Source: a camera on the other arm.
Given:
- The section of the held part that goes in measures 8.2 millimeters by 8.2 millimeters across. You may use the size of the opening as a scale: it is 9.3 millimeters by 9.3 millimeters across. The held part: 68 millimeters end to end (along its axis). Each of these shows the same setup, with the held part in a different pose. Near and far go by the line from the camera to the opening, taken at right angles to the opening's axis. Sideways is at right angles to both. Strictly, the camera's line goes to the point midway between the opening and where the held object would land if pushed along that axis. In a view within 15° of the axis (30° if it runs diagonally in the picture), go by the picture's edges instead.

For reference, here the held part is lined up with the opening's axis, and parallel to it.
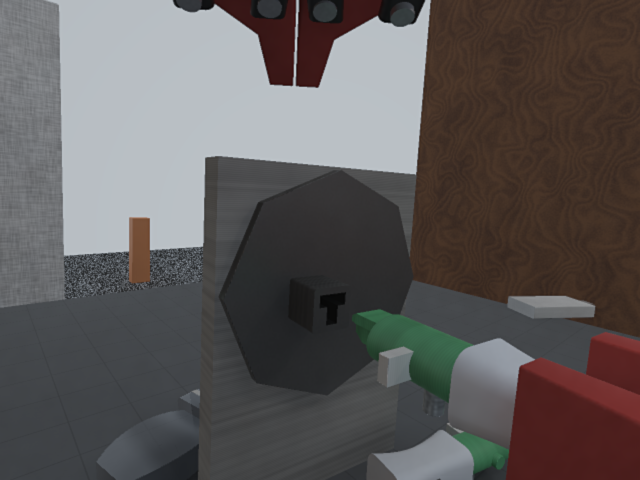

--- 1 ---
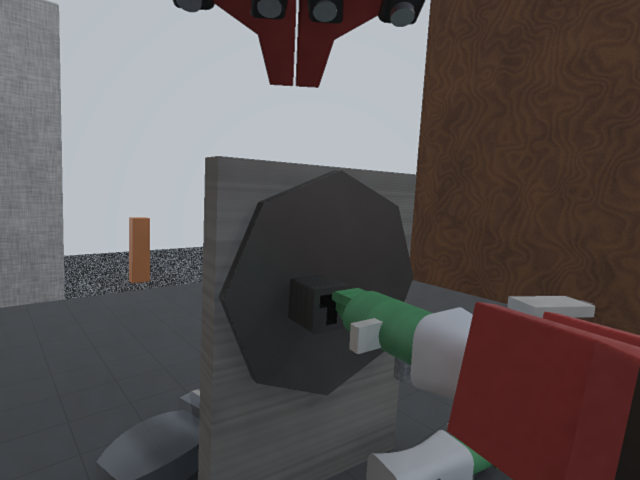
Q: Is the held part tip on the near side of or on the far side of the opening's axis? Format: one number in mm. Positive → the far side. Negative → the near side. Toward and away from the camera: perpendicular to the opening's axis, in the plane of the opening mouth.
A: -2
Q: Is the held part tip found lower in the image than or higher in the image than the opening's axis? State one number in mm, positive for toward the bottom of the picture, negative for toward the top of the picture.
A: -3
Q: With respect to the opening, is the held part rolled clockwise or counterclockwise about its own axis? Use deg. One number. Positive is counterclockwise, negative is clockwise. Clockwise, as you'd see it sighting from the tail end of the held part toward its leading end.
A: 1
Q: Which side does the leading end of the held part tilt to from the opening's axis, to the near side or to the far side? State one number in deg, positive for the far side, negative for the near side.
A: 0
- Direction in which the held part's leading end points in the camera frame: [-0.55, -0.12, 0.83]
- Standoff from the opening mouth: 3 mm

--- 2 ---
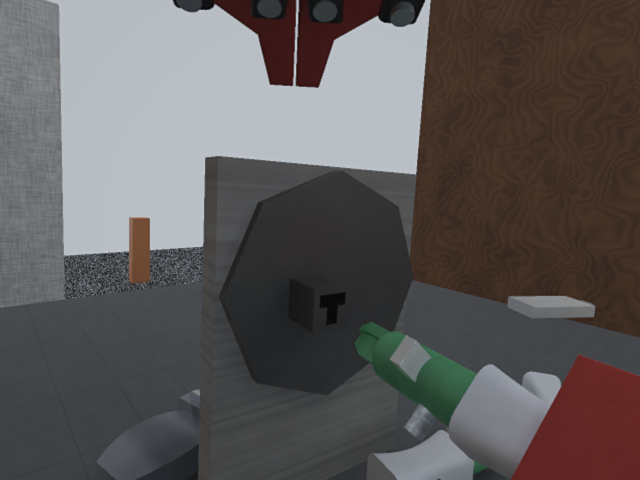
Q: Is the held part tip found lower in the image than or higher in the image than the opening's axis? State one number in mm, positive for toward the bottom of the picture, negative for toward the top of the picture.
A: 3
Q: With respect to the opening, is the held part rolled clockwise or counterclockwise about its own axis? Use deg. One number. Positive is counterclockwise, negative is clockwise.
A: -42
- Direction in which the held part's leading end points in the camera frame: [-0.53, -0.17, 0.83]
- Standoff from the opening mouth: 14 mm

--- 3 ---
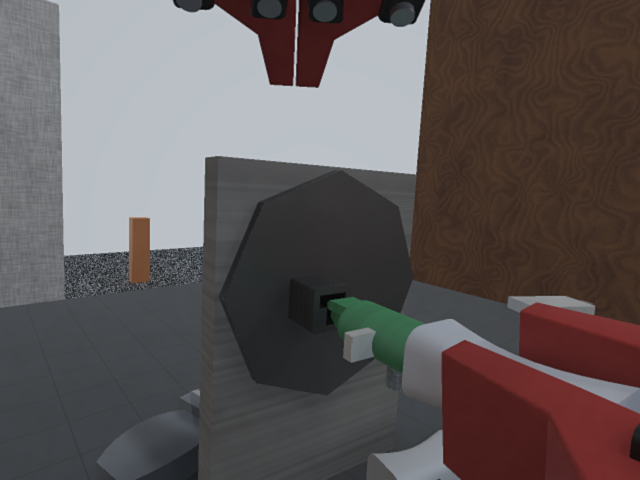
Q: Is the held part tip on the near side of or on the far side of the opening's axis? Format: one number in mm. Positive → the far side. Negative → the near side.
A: 0
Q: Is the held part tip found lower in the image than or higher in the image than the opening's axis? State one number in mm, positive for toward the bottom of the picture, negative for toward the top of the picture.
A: 0
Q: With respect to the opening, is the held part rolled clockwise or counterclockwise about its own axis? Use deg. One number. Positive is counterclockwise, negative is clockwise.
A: 0
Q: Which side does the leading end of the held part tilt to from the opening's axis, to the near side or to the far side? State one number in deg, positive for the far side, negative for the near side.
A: 0
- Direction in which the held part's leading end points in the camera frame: [-0.55, -0.12, 0.83]
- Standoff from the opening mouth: 1 mm
